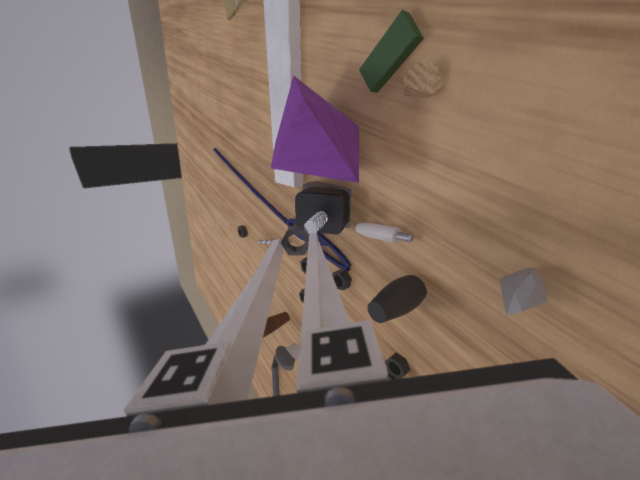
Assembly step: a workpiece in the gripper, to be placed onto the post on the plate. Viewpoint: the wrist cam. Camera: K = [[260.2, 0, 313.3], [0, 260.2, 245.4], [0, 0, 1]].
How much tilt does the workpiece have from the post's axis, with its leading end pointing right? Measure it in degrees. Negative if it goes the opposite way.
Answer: -19

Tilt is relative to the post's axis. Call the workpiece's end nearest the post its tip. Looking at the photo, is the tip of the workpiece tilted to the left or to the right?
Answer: To the left.

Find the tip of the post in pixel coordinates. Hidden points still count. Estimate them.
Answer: (310, 228)

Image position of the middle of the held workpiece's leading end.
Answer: (297, 238)

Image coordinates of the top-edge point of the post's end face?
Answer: (310, 221)

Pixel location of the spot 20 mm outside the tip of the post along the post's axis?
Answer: (299, 239)

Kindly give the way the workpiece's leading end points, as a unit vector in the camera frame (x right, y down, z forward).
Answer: [0.00, -0.35, 0.93]

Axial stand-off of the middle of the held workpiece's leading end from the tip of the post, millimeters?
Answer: 17.8 mm

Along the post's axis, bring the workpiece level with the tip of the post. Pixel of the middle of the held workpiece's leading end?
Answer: (307, 228)

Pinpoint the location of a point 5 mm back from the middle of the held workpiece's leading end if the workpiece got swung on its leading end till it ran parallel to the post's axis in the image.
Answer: (293, 241)

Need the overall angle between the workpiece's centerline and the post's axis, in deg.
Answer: 20°
